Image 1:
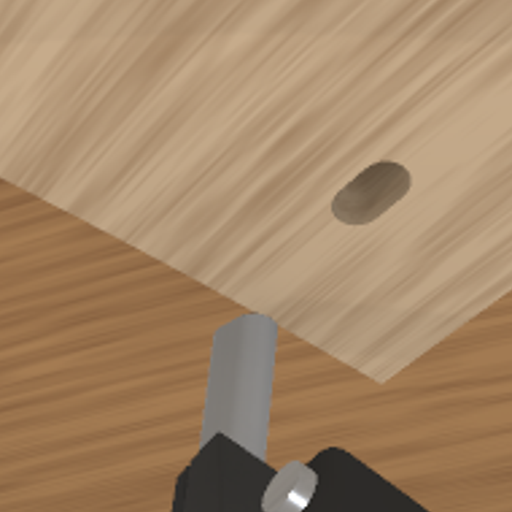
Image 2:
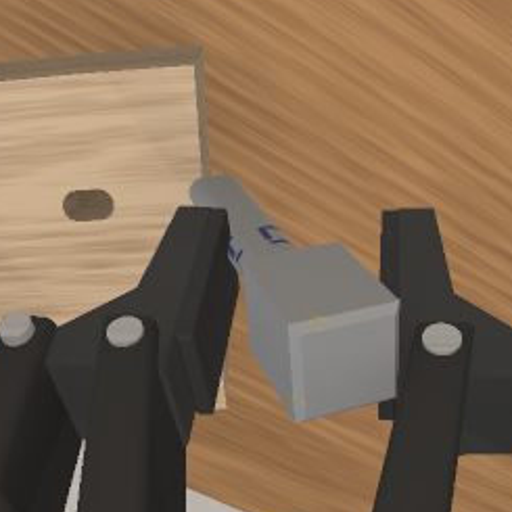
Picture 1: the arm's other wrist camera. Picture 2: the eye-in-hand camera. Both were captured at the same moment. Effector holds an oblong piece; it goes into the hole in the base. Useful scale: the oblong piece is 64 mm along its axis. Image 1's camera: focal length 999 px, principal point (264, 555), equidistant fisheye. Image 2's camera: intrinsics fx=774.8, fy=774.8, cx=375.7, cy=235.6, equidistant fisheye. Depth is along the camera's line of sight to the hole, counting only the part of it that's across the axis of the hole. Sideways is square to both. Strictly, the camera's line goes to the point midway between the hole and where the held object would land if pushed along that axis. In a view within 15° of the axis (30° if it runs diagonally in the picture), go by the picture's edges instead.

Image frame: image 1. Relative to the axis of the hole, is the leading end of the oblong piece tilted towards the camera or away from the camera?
Towards

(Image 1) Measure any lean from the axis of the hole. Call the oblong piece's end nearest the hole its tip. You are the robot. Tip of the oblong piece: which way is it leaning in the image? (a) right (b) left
a

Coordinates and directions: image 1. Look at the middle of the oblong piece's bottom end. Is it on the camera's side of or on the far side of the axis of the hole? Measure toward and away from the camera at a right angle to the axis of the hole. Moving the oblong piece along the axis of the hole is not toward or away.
Far side
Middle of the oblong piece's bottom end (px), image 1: (245, 329)
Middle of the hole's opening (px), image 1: (371, 194)
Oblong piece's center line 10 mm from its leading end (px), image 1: (237, 401)
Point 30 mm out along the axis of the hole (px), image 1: (421, 398)
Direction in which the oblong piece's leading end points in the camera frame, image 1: [0.09, -0.94, 0.32]
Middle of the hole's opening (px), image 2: (88, 205)
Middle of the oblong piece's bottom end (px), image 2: (213, 189)
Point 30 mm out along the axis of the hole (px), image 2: (51, 277)
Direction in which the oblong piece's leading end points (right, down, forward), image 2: [-0.41, -0.36, 0.84]
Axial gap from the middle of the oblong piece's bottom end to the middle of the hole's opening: 1 mm
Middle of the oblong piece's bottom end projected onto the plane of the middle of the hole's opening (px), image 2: (213, 187)
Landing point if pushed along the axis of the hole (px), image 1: (244, 321)

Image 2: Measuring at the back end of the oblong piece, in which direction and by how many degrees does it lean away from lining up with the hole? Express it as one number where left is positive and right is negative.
-14°
